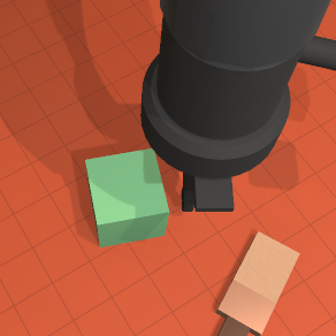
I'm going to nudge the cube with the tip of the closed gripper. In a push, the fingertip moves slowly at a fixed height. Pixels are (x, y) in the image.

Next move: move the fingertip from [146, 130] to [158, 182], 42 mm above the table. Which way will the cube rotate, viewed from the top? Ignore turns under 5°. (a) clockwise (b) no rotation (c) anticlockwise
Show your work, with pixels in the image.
In the image, it goes mostly down.
The center of mass is at [126, 199]. Projected to the push's height, it's at [126, 191].
The push's line passes right of the center of mass.
Pushing down, right of the center of mass, turns it clockwise.
Answer: a
